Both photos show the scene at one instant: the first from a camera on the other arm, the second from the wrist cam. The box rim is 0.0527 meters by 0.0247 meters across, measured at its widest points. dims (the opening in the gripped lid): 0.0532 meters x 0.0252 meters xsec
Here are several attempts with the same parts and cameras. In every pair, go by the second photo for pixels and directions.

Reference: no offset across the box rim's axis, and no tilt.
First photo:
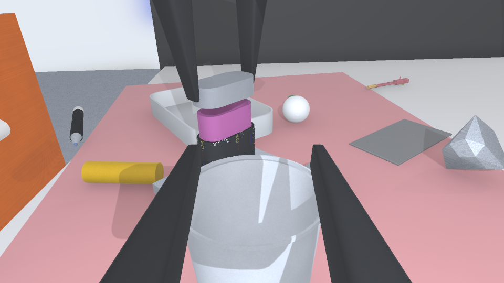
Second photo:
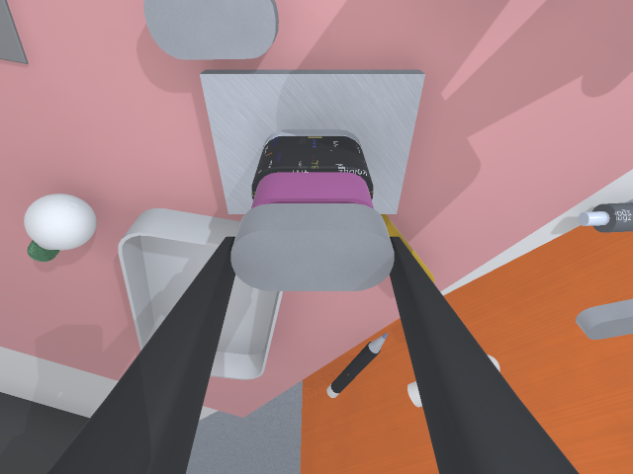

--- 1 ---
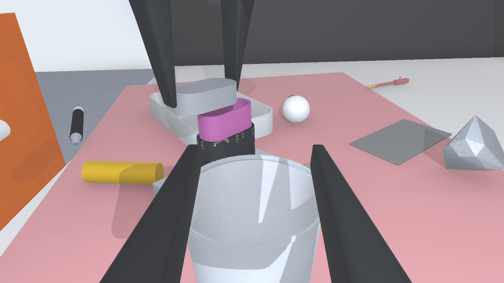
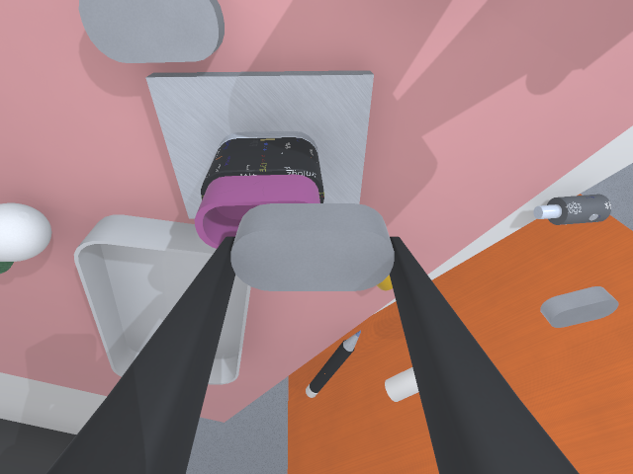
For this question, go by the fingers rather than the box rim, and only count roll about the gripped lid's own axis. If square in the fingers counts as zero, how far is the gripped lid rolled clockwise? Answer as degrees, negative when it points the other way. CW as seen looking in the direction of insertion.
0
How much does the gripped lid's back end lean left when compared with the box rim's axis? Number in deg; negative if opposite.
3
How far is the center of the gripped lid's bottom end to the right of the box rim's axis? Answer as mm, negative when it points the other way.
21.4
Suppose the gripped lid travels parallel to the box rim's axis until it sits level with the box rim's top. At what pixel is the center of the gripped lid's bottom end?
[311, 223]

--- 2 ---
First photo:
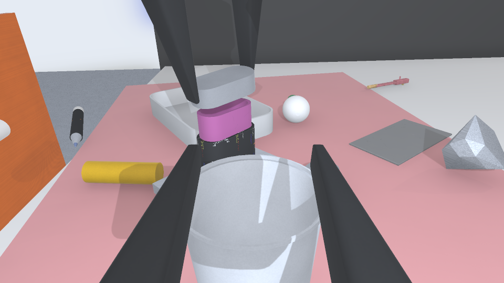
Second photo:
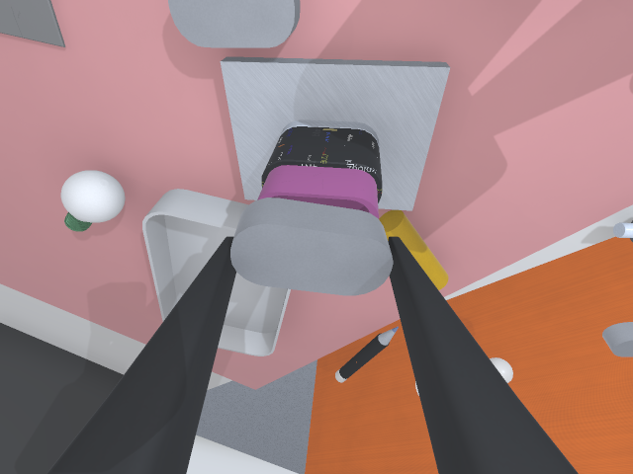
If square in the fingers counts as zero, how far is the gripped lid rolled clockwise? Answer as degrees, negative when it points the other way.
10
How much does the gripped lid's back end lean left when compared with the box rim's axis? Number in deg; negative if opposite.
-6
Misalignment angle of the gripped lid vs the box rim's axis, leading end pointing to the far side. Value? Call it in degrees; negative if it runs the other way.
4
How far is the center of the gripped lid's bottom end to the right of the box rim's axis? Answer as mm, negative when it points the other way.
0.0
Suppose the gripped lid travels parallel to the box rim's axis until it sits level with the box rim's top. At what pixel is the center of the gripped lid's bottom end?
[315, 218]

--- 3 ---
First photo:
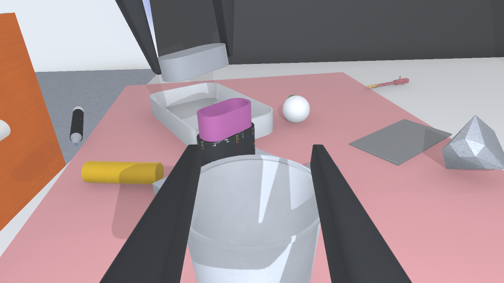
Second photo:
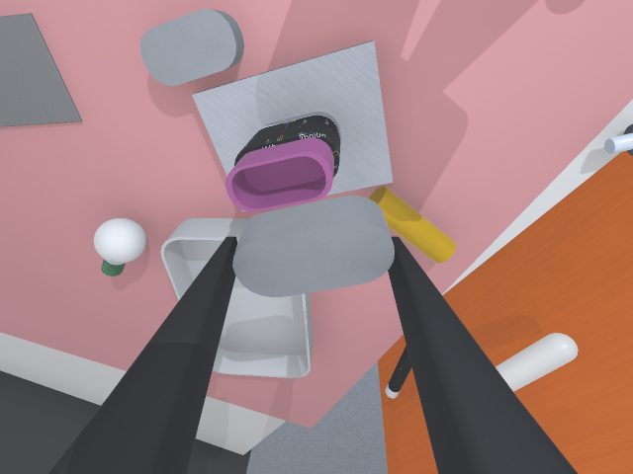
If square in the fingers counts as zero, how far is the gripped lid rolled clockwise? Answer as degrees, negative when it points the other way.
-14
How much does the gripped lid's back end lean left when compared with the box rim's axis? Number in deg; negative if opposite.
-6
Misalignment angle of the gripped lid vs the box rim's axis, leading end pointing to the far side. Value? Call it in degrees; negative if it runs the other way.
-3
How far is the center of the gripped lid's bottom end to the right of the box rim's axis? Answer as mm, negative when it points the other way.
20.6
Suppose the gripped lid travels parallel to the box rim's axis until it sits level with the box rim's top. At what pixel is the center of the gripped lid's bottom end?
[318, 198]
